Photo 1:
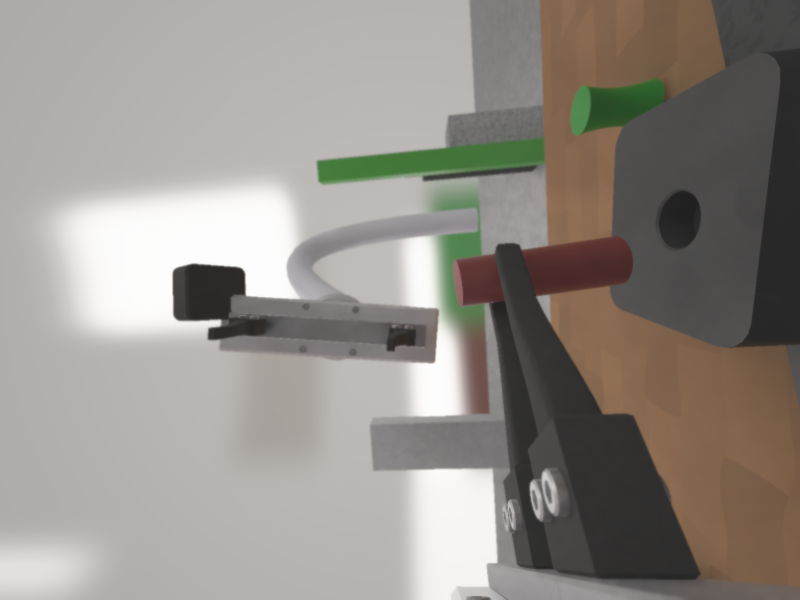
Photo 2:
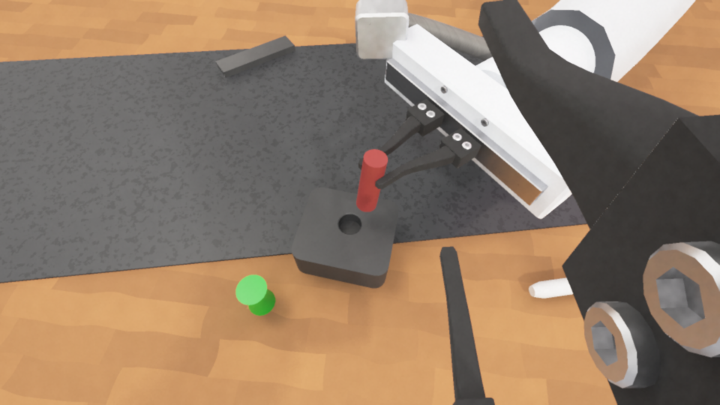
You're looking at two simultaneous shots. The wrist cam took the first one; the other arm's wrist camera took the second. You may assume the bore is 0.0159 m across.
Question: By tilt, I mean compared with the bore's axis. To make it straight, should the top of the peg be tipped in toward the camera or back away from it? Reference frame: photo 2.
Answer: It should be tipped 3 degrees in toward the camera.
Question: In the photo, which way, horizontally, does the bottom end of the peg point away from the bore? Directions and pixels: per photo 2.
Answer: Left
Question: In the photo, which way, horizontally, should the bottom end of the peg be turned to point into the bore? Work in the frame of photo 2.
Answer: Right
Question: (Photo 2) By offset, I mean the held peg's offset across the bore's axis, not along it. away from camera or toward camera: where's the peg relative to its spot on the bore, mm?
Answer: away from camera, 4.9 mm
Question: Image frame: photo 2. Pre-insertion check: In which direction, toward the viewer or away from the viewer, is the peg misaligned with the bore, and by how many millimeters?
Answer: Away from the viewer, 4.9 mm
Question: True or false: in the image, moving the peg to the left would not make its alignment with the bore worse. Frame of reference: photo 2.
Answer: True
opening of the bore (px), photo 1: (676, 220)
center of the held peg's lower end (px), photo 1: (616, 260)
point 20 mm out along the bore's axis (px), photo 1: (602, 226)
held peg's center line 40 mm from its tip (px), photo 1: (470, 281)
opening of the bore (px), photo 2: (350, 223)
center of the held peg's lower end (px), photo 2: (366, 203)
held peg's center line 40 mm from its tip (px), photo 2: (374, 162)
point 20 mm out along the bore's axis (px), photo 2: (349, 208)
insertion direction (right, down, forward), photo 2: [-0.02, 0.52, 0.85]
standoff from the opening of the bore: 19.3 mm
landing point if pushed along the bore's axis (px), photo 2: (365, 217)
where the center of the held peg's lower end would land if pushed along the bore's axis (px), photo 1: (692, 255)
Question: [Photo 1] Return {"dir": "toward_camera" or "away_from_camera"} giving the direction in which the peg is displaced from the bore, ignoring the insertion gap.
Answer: {"dir": "toward_camera"}
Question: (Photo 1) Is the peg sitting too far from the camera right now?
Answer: No
